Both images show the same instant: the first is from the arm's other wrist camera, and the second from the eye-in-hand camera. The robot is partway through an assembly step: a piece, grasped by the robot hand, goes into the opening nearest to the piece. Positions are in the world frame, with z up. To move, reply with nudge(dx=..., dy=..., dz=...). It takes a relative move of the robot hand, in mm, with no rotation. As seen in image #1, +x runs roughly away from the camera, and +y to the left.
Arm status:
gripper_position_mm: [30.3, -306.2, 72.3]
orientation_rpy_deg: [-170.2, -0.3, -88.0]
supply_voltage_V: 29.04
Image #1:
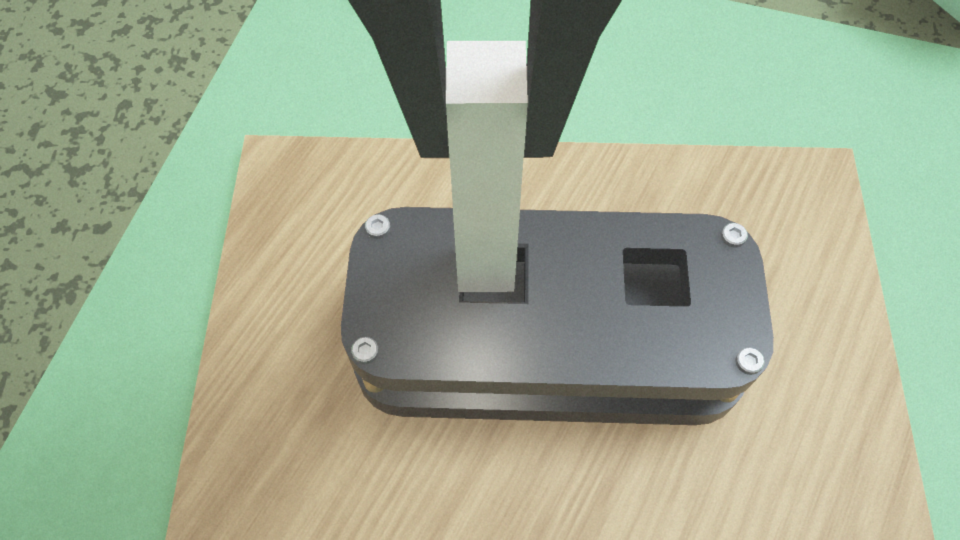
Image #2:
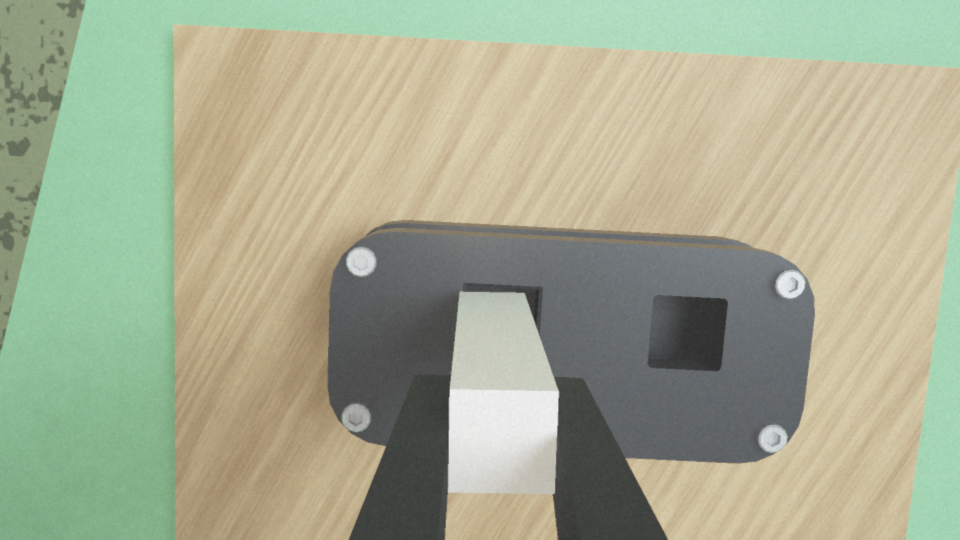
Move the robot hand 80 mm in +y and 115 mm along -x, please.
nudge(dx=-115.0, dy=80.0, dz=0.0)
